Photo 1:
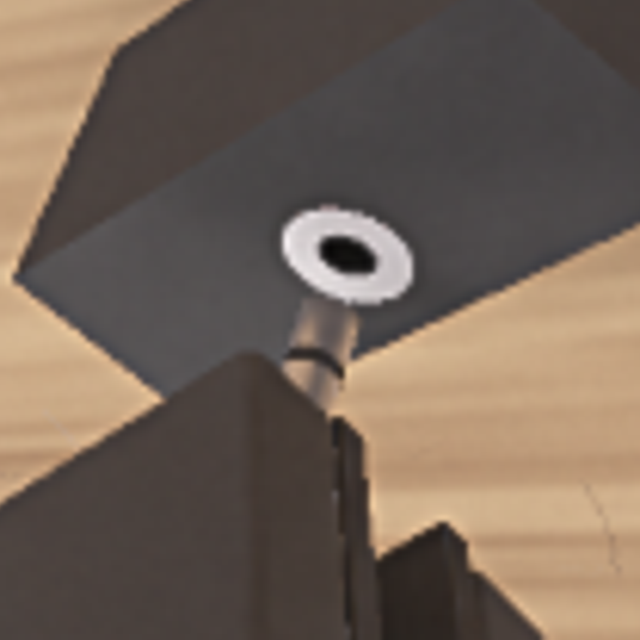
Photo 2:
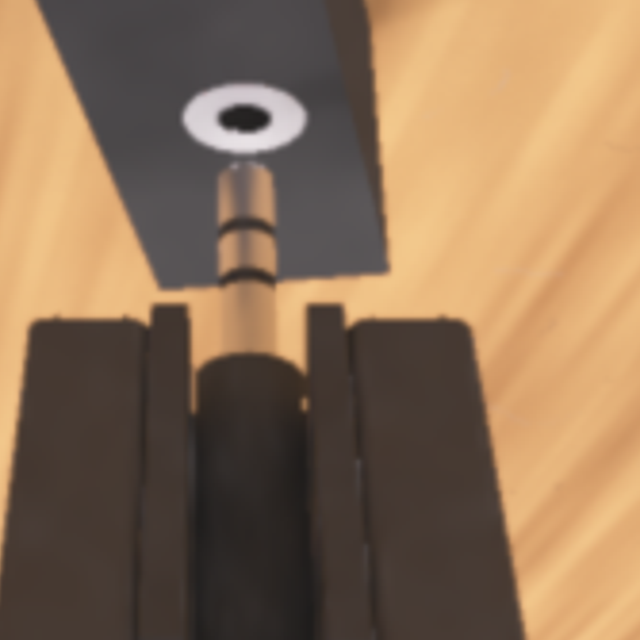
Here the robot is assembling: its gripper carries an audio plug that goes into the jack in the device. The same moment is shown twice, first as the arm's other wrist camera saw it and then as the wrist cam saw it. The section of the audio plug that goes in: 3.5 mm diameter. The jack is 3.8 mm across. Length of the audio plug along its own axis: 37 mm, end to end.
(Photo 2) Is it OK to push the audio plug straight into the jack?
Yes. It's lined up and straight, so slide it straight in.
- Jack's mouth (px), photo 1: [347, 255]
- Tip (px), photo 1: [331, 308]
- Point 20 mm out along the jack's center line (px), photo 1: [260, 540]
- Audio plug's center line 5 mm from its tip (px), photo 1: [310, 377]
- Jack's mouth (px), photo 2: [244, 118]
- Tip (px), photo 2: [245, 172]
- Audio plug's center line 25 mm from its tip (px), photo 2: [253, 562]
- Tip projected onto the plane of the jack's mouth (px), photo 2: [244, 118]
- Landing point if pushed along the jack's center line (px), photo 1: [348, 255]
